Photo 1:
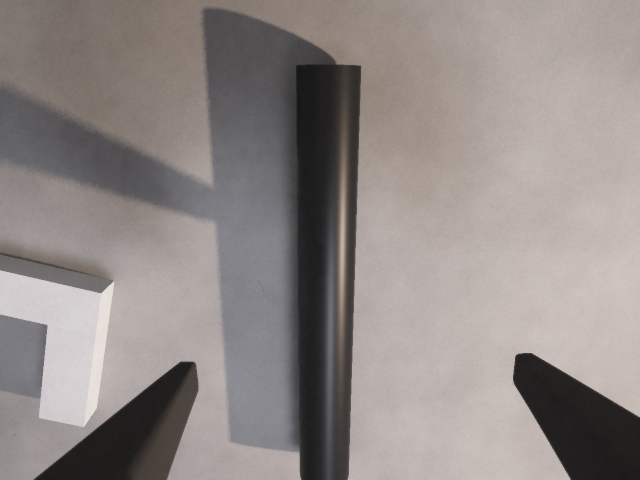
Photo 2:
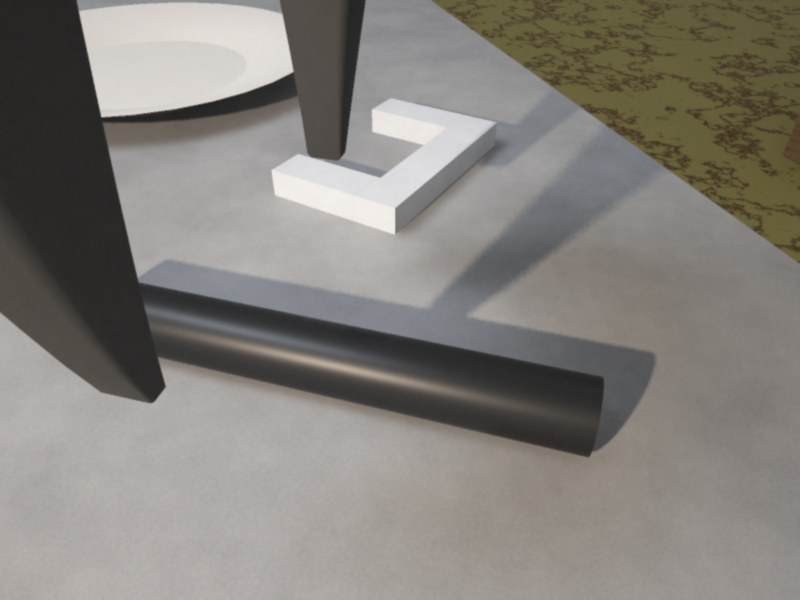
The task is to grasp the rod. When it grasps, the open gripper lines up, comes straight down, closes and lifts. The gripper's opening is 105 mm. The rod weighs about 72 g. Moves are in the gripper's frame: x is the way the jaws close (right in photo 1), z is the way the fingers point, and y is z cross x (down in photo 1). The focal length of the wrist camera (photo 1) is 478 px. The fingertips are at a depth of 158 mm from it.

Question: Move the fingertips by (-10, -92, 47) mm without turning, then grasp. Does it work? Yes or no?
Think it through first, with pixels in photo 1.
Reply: Open fingertips: (176, 84) and (462, 77)
Their height above the table: 11 mm
Way in: clear.
The fingers overlap it by 13 mm from their tips.
Width at the pads: 23 mm
Once gripped, the pads press on it head-on.
Weight: about 72 g
Center of mass: (326, 297), 88 mm horizontally from the middle of where it's gripped
The pads can hold that.
Answer: Yes
